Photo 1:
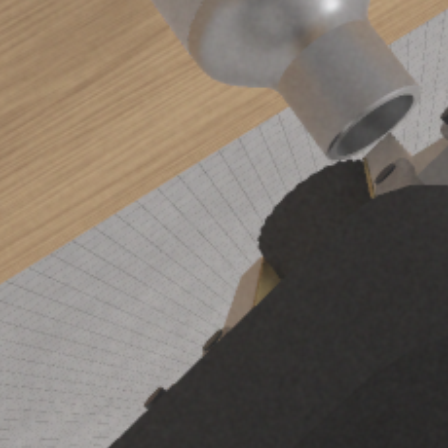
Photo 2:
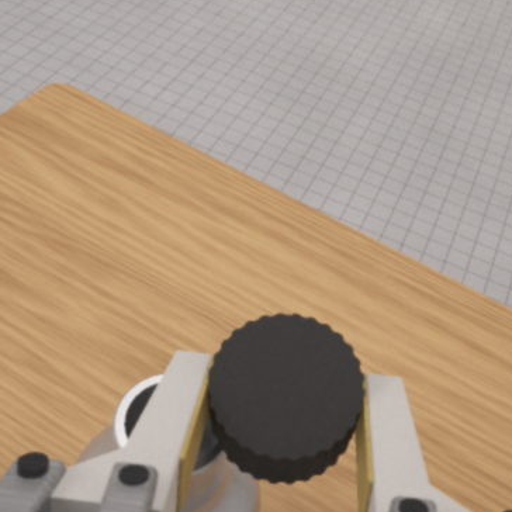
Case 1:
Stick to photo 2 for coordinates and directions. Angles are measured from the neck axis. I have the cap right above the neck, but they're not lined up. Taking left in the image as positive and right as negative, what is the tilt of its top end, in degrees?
5°
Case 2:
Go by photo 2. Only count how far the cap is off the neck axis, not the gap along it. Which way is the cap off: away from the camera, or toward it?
away
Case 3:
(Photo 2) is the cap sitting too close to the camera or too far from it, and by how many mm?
too far from the camera, 4.3 mm
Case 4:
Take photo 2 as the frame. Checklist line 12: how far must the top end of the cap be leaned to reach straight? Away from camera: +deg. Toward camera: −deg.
10°
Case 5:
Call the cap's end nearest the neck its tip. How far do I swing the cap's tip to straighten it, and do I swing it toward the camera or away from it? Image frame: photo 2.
10°, toward the camera
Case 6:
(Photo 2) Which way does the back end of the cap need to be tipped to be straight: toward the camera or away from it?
The back end needs to be tipped away from the camera.
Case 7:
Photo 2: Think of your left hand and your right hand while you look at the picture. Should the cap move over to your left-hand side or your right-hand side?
It should move over to the left-hand side.
